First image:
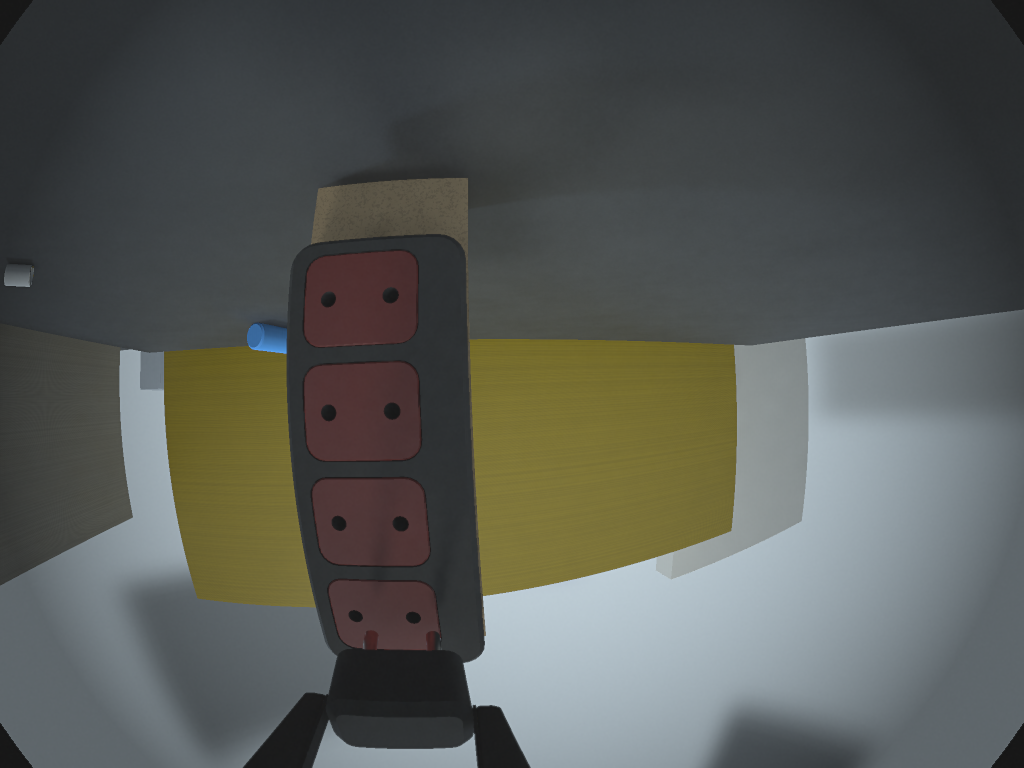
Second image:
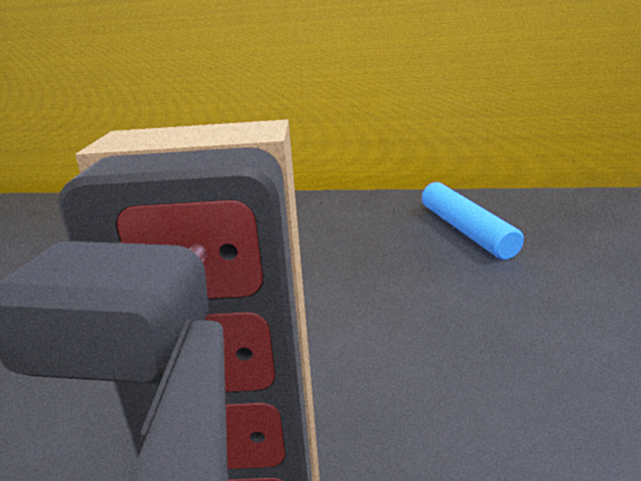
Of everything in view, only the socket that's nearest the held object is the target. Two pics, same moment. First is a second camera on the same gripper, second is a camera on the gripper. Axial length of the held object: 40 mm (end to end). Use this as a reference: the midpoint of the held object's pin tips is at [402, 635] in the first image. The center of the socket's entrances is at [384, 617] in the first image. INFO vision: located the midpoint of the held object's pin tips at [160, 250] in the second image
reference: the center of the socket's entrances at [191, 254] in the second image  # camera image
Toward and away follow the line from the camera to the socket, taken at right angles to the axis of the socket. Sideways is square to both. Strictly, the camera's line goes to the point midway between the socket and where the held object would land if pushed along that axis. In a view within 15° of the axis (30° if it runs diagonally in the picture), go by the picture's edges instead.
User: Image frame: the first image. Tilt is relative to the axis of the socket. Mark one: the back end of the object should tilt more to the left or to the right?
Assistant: left

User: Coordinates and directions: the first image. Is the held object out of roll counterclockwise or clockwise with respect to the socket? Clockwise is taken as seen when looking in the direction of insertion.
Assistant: clockwise

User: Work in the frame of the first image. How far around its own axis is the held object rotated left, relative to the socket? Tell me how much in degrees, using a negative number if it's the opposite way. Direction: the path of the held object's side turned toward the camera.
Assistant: -4

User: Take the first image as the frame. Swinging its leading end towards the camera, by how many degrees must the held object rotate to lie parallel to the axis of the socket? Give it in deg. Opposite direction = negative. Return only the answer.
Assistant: -2

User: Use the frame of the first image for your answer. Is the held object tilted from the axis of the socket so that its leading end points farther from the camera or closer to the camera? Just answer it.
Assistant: closer

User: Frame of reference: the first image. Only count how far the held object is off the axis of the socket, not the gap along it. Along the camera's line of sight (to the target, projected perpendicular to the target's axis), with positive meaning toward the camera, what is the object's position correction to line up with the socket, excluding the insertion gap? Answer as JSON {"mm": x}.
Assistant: {"mm": 1.5}

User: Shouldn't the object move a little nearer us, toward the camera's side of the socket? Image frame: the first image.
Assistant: Yes

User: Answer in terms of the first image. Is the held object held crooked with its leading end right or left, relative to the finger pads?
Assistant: left
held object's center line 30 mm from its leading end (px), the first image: [400, 705]
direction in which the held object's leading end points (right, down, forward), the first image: [-0.22, -0.04, 0.97]
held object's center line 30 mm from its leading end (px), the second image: [100, 314]
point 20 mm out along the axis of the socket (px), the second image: [171, 296]
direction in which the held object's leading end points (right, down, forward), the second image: [0.09, -0.38, 0.92]
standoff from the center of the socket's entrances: 4.7 mm
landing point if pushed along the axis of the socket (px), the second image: [165, 242]
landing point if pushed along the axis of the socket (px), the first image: [403, 627]
